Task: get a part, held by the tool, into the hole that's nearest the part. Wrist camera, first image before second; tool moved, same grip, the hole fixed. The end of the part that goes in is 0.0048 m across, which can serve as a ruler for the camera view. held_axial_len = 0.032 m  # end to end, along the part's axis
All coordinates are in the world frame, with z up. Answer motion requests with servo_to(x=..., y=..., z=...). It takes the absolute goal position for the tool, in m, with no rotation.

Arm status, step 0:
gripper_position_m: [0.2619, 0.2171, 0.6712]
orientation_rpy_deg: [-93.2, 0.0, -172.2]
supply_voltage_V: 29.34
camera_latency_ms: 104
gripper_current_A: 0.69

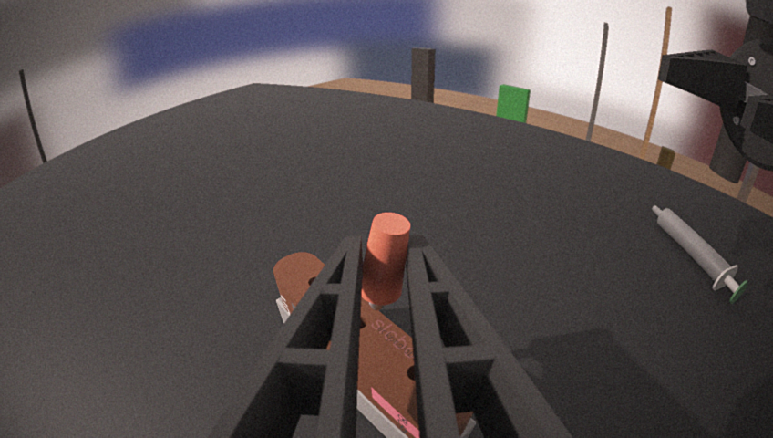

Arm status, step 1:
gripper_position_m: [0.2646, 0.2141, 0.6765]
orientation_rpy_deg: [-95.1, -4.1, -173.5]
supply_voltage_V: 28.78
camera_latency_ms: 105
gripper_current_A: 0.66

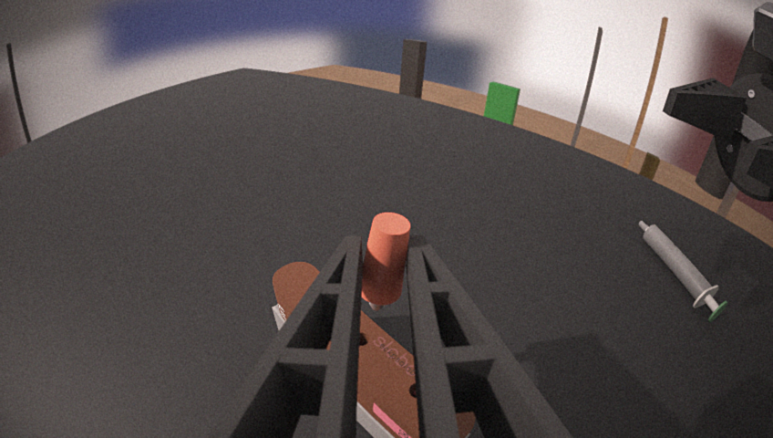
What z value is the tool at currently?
0.6765 m
